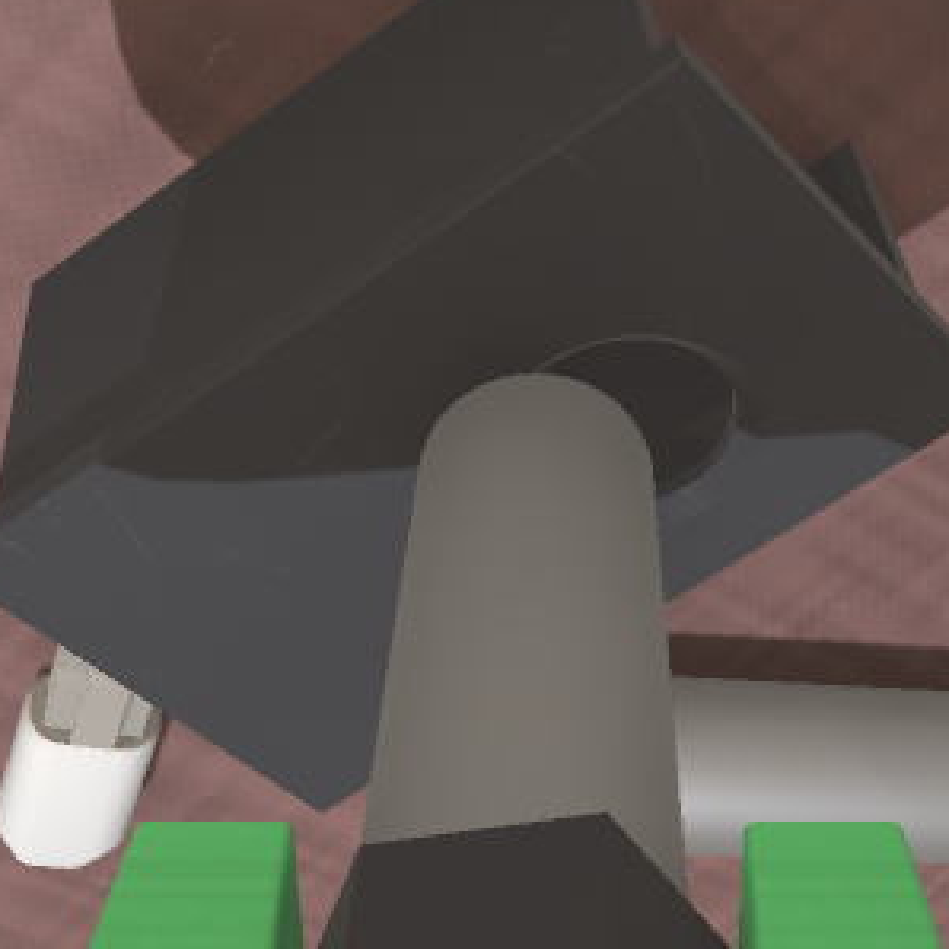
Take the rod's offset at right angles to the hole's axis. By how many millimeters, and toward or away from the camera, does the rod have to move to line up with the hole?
1.1 mm away from the camera.
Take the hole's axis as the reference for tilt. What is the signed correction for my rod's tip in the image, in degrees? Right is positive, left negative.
-4°
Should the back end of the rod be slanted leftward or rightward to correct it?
It should be slanted rightward.
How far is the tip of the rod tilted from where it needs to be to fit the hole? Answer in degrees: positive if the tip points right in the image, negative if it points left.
+4°
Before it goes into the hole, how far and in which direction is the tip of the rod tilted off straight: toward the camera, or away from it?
19° away from the camera
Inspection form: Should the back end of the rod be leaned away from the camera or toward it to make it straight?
The back end should be leaned 19° away from the camera.
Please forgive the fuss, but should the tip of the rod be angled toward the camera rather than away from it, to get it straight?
Yes
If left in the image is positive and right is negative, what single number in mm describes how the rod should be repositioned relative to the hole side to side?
-8.4 mm
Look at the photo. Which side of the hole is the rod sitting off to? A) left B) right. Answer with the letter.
A
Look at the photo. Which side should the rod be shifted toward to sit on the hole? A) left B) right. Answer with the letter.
B
